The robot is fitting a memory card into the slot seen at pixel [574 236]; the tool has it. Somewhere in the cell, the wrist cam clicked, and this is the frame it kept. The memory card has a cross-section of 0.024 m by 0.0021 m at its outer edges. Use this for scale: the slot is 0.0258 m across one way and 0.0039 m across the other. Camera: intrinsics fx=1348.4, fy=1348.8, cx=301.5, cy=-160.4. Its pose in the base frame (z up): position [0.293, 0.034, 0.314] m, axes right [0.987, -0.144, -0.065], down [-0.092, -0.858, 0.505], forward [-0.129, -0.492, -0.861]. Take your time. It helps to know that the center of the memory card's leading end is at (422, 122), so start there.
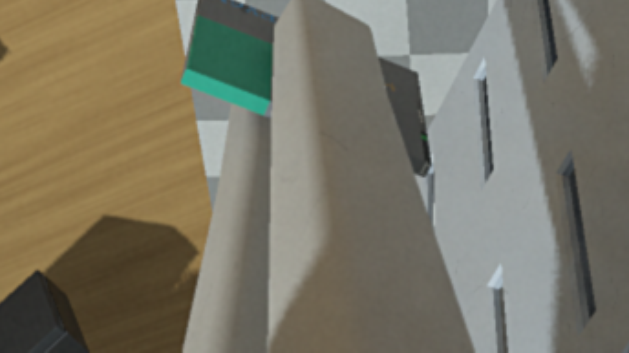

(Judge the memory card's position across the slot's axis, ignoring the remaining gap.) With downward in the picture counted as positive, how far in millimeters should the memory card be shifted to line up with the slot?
+8.2 mm

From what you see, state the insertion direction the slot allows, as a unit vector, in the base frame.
[0.89, -0.46, 0.00]

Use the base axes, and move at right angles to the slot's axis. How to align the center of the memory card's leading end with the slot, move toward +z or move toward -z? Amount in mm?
+z, 9.8 mm

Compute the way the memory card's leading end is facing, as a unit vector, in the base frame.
[0.86, -0.51, 0.04]

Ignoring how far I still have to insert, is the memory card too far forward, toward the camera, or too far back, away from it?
It's too far back.

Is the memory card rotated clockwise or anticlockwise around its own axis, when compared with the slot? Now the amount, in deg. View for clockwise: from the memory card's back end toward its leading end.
Anticlockwise, 13°

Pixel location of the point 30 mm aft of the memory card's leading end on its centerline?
(206, 38)

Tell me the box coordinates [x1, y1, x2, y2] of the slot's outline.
[557, 153, 593, 330]

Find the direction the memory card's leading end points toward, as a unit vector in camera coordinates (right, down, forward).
[0.92, 0.38, 0.11]

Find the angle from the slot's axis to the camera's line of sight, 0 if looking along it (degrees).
68°

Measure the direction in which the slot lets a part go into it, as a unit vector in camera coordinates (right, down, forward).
[0.94, 0.31, 0.11]

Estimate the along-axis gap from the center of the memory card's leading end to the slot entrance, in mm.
21.3 mm

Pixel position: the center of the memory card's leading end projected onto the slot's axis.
(416, 189)

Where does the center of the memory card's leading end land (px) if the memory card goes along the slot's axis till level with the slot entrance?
(573, 168)

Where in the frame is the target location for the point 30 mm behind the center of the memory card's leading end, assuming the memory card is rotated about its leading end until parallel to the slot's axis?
(201, 53)
